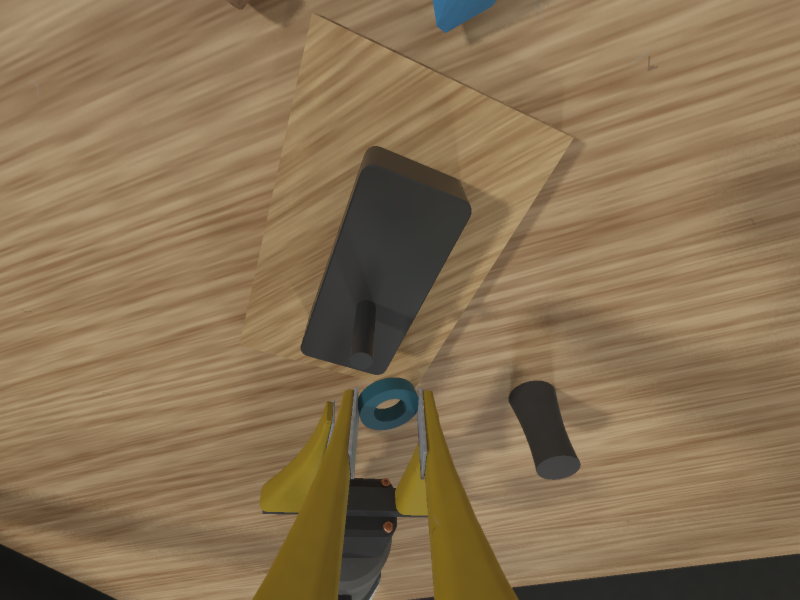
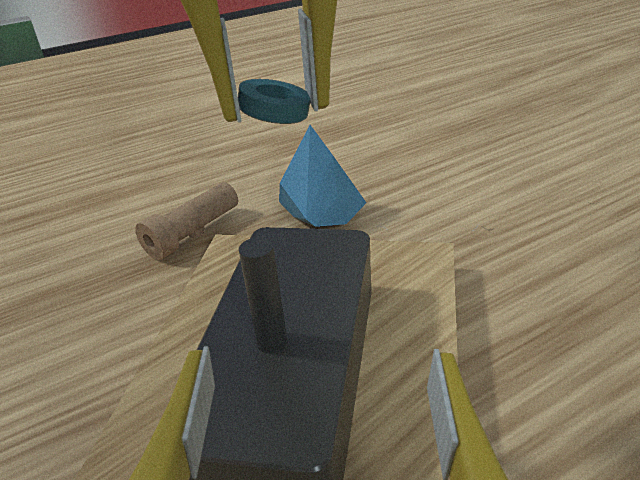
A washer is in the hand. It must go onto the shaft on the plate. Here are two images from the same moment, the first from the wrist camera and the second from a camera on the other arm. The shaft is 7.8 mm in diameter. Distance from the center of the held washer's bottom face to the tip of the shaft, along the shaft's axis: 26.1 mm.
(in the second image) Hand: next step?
Tilt the washer's back end 15 deg to the left, pivoting on its leading end. Shift the washer 8 mm to the left and 13 mm nearer to the camera. Then guide it straight on.
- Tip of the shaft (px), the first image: [361, 361]
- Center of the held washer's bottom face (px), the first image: [386, 397]
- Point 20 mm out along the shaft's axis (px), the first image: [356, 409]
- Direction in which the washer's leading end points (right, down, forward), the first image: [-0.25, -0.60, 0.76]
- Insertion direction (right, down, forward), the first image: [0.00, -0.60, 0.80]
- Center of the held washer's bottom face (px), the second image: [272, 110]
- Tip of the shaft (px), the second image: [255, 247]
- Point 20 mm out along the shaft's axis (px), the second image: [242, 166]
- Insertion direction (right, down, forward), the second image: [0.07, 0.82, 0.56]
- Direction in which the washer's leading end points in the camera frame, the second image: [-0.18, 0.83, 0.53]
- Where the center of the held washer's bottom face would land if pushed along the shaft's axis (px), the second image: [285, 212]
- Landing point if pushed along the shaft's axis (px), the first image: [387, 332]
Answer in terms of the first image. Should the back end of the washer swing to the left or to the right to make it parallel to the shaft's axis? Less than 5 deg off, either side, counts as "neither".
Left
